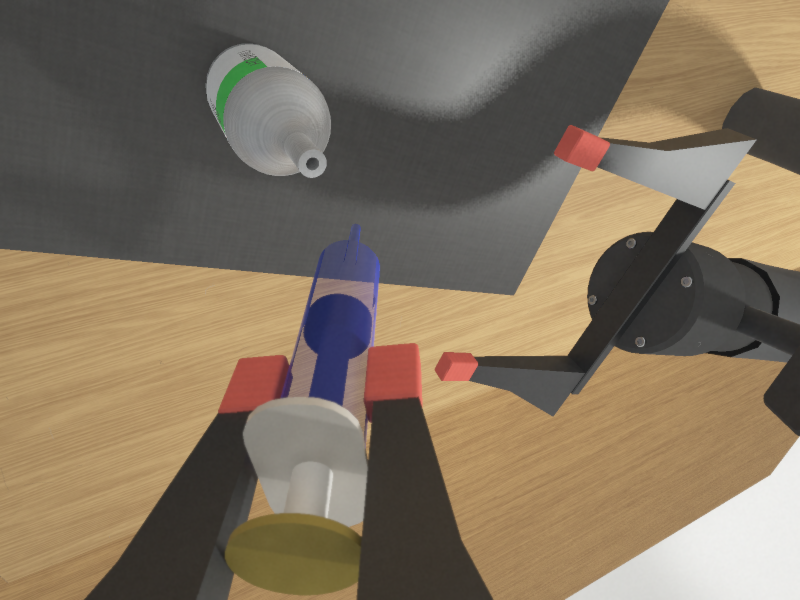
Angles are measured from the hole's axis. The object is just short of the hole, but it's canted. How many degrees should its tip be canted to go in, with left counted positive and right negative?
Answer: +26°
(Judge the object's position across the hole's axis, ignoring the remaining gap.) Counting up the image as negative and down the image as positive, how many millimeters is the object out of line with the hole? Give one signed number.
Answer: +3.8 mm
